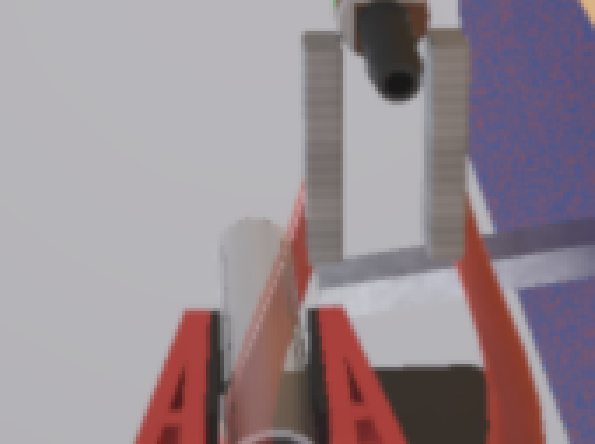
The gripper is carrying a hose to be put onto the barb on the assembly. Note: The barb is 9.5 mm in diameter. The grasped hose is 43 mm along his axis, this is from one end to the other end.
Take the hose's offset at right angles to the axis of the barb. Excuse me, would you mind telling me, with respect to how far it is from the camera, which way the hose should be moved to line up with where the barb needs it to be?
Nearer the camera

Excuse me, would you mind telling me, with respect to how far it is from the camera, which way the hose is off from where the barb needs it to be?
Too far from the camera

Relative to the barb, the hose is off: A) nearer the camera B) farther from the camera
B

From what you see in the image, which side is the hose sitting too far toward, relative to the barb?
The left

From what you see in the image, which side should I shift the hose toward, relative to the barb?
The right

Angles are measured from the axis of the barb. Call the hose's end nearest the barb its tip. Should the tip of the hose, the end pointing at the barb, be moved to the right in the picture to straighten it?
Yes

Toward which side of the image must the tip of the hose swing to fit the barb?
Right
